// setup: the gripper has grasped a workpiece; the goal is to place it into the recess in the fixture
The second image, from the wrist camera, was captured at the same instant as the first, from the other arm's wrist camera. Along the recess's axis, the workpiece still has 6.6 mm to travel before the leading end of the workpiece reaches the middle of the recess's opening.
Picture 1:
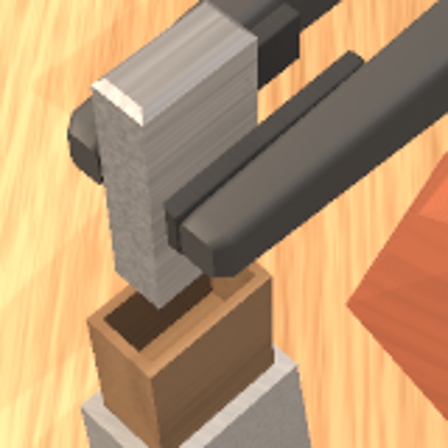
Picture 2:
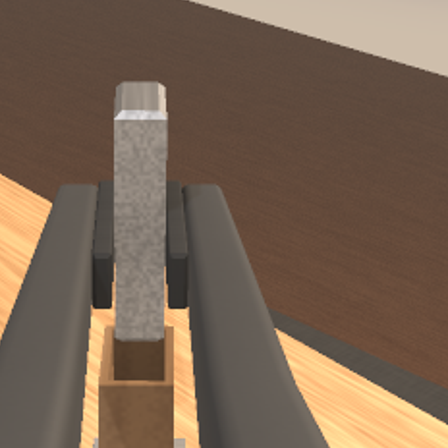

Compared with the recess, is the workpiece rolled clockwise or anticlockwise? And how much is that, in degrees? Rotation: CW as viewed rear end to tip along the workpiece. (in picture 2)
1 degree anticlockwise

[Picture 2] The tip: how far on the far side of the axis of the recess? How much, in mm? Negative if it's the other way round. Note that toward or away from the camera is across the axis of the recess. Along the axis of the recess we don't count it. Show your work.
Picture 2: tip at [139, 318], recess at [137, 353]
Picture 1: tip at [187, 254], recess at [180, 297]
Let g be the gap along the axis, d the offset away from picture 2's camera, and s the offset to the right in picture 2
s ≈ 0.2 mm
In picture 2 it looks 5.0 mm out along the axis: 0.89 g + 0.46 d = 5.0
In picture 1 it looks 4.6 mm out along the axis: 0.52 g - 0.54 d + 0.66 s = 4.6
Solving: g = 6.6 mm, d = -1.9 mm
Answer: -1.9
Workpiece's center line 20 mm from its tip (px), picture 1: [180, 141]
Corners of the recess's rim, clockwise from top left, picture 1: [102, 319], [208, 233], [256, 275], [151, 363]
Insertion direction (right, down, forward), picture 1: [-0.04, 0.52, 0.85]
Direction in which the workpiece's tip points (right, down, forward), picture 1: [-0.06, 0.54, 0.84]
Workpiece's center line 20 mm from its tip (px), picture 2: [140, 188]
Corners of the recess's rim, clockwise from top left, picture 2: [113, 329], [165, 329], [164, 381], [107, 380]
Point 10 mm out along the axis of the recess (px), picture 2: [137, 291]
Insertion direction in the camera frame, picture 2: [0.00, 0.94, 0.34]
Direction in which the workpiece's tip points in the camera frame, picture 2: [-0.01, 0.93, 0.37]
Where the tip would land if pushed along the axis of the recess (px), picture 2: [139, 359]
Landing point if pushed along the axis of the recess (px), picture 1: [190, 285]

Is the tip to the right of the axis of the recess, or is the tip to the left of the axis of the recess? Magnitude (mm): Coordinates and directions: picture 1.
1.3 mm right

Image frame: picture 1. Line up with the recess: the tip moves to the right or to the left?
Left
